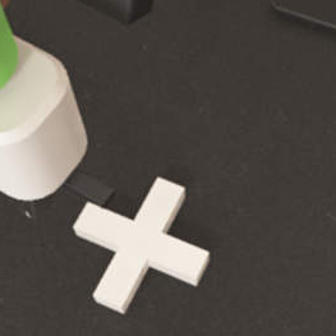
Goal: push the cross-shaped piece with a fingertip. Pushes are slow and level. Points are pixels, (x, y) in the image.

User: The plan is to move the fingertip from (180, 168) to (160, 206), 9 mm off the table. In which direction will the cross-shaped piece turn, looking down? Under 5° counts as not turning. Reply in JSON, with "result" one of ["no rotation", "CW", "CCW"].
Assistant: {"result": "no rotation"}
